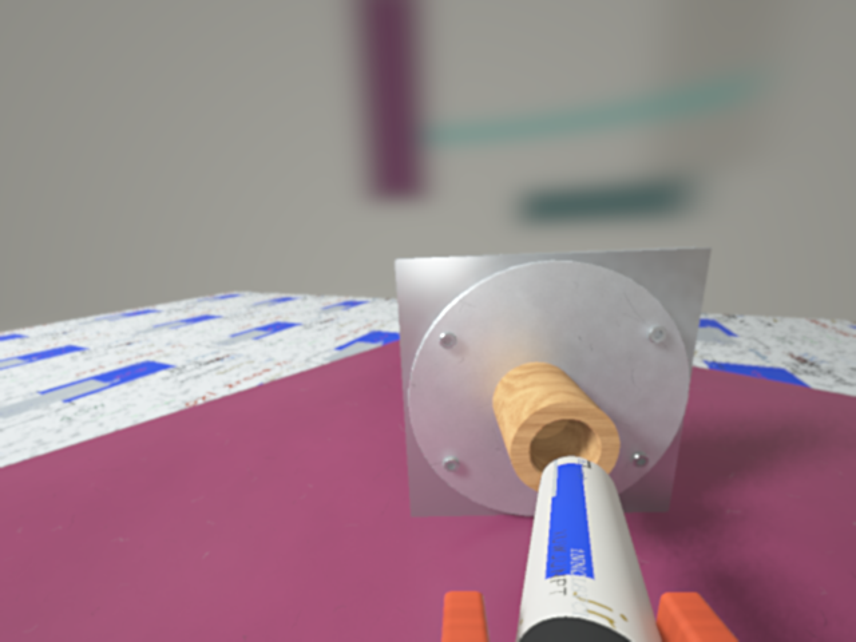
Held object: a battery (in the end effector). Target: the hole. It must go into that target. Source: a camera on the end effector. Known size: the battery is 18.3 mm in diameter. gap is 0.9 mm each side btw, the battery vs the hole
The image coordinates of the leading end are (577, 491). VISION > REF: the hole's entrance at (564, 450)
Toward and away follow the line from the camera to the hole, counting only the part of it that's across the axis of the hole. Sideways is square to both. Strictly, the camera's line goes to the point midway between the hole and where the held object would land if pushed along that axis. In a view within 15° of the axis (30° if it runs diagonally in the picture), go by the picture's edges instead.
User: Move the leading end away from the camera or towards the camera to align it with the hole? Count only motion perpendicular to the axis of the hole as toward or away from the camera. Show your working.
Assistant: Leading end at (577, 491), hole at (564, 450)
Gap along the axis ≈ 13.7 mm
Pushed straight in, it lands at (558, 458)
Its miss has a component of 3.8 px away from the camera
Scale that way ≈ 2.92 px/mm
Offset = 3.8 / 2.92 = 1.3 mm
So: towards

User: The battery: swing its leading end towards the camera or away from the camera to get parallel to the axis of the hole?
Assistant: towards

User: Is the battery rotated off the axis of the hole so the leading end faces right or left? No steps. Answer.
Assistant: right
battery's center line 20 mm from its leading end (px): (580, 538)
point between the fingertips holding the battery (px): (567, 639)
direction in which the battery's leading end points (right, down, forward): [0.38, 0.00, 0.93]
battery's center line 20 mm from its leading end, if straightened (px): (618, 565)
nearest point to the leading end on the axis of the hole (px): (585, 483)
